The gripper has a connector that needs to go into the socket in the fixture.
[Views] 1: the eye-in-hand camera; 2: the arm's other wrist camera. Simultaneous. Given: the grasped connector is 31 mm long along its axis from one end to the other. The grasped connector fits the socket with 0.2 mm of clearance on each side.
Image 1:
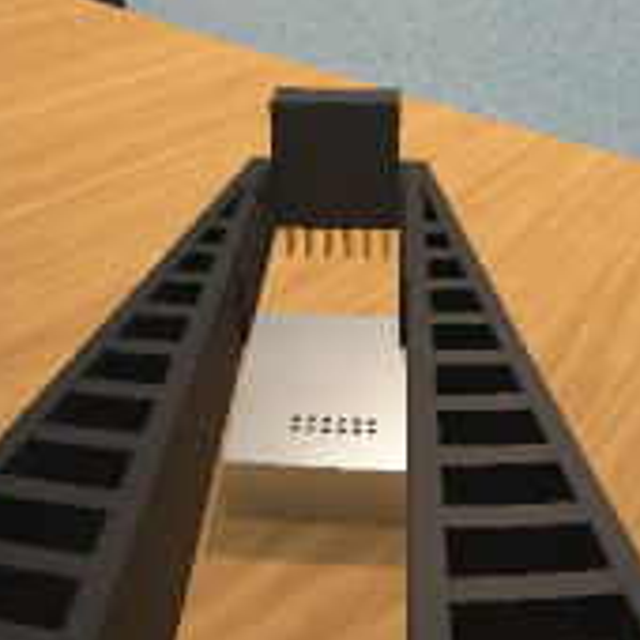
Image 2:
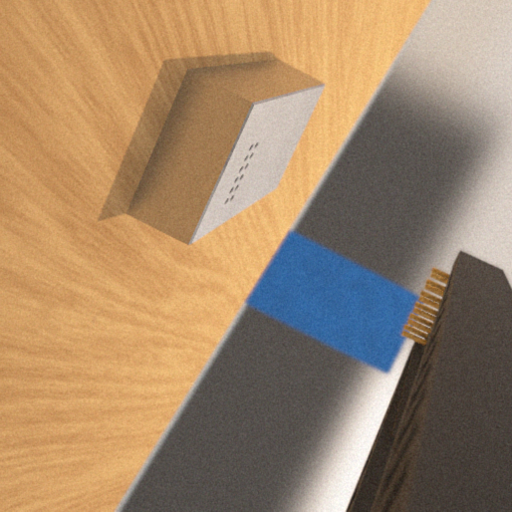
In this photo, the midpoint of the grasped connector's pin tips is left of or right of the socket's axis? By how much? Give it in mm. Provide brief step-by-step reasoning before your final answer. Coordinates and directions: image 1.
Tip at (338, 252), socket at (333, 425)
Gap along the axis ≈ 59.5 mm
Pushed straight in, it lands at (333, 482)
Its miss has a component of 1.1 px right
Scale that way ≈ 4.51 px/mm
Offset = 1.1 / 4.51 = 0.2 mm
Answer: 0.2 mm right

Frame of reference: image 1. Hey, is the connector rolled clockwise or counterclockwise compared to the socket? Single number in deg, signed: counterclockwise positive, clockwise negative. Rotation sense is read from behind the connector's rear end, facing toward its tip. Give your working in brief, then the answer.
Across its tip, its midline runs from (290, 250) to (386, 252)
Matched to the socket, that would run from (290, 251) to (386, 252)
So it's rolled about 0°
Answer: 0

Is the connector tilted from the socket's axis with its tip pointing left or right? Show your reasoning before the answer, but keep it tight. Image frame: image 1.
Tip at (338, 252)
30 mm back along its center line: (336, 98)
If it were straight, that would be at (342, 100)
The difference has a component of 6.2 px left
At about 5.83 px/mm, that's 6.2 / 5.83 = 1.1 mm
Its rear end leans asin(1.1 / 30) = 2° that way, so its tip points right
Answer: right

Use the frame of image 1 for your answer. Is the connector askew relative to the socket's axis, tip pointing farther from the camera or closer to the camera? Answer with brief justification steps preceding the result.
Tip at (338, 252)
30 mm back along its center line: (336, 98)
If it were straight, that would be at (342, 100)
The difference has a component of 1.8 px farther from the camera
At about 2.09 px/mm, that's 1.8 / 2.09 = 0.9 mm
Its rear end leans asin(0.9 / 30) = 2° that way, so its tip points closer to the camera
Answer: closer
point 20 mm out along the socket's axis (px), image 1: (334, 358)
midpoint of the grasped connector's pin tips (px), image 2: (417, 300)
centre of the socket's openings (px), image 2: (241, 173)
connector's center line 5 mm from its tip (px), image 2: (434, 308)
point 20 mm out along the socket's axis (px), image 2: (305, 205)
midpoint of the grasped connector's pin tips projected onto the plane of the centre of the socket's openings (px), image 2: (207, 193)

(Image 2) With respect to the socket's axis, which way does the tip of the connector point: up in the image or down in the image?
down

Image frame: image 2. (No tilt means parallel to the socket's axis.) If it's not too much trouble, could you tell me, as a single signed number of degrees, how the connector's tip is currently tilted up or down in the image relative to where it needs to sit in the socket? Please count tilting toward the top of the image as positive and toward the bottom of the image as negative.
-3°
